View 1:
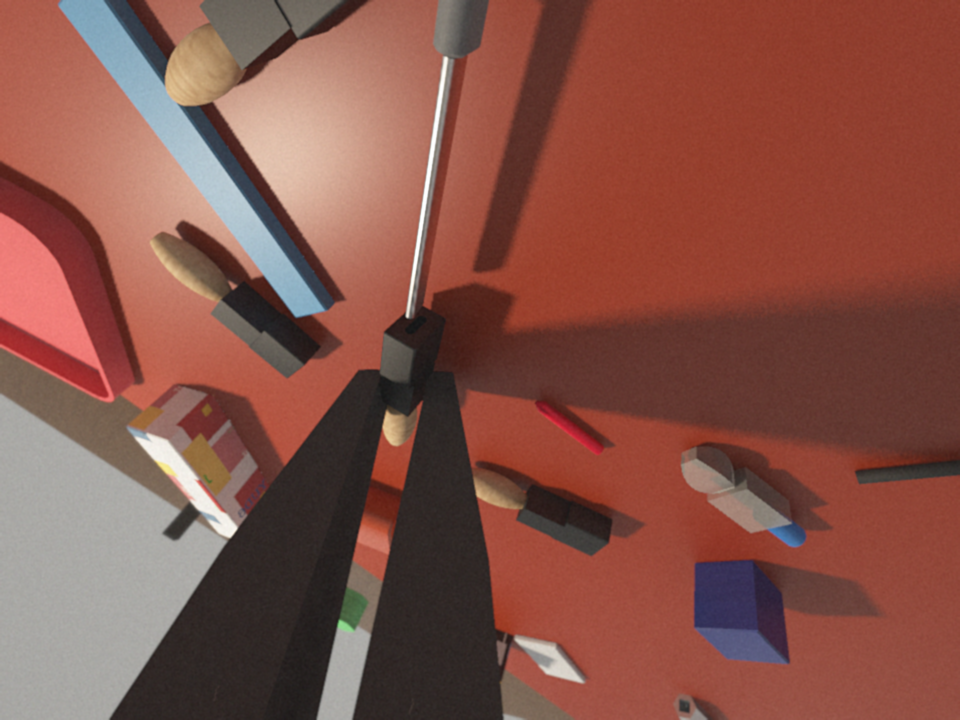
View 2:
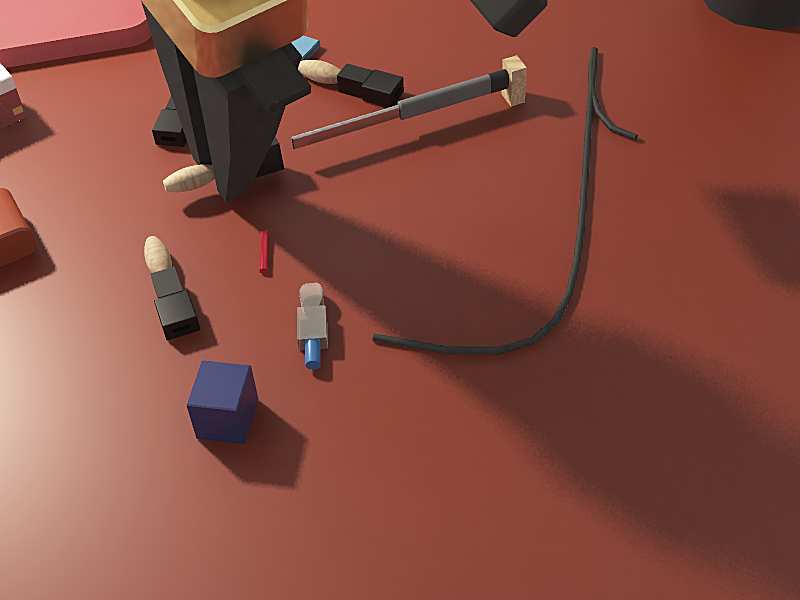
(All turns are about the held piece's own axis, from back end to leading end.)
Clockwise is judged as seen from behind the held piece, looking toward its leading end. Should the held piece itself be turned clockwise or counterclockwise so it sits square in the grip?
Clockwise
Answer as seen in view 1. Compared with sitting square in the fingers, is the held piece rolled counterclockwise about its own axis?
No
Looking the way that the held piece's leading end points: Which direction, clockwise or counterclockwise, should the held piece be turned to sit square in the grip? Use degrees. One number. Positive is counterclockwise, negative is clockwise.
-26
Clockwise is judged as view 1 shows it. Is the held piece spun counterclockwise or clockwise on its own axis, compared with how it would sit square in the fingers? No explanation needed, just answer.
Clockwise
